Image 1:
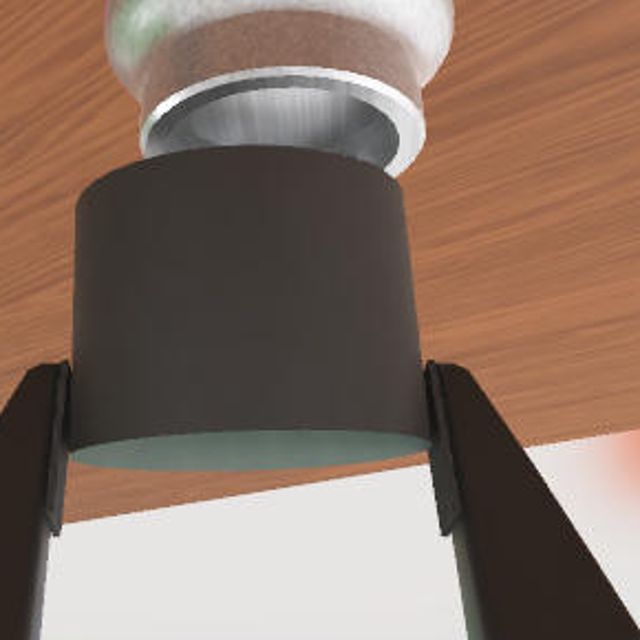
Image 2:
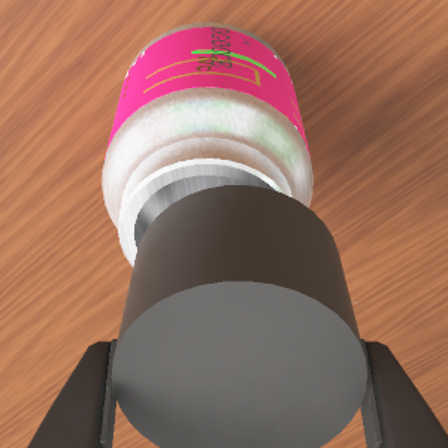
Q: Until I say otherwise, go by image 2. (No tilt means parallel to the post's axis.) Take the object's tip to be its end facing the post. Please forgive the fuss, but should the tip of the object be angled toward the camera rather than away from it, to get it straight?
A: Yes
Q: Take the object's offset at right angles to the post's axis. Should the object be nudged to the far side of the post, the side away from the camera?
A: No
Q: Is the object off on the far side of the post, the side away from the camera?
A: Yes
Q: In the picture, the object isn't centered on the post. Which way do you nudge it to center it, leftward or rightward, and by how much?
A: Leftward, 6.0 mm
